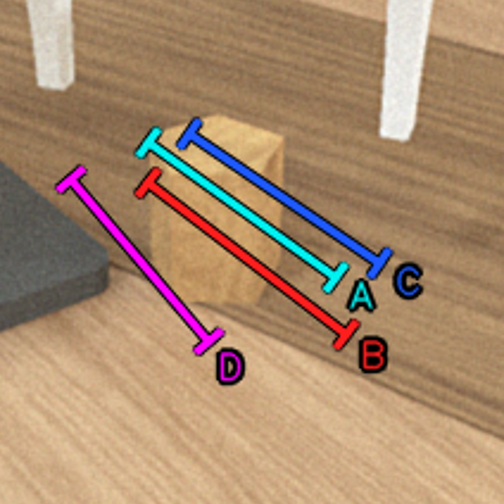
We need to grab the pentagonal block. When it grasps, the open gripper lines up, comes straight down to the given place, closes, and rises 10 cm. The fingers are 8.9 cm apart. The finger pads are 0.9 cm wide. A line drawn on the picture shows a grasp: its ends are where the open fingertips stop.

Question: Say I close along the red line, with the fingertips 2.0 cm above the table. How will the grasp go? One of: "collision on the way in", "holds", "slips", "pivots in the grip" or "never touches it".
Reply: holds
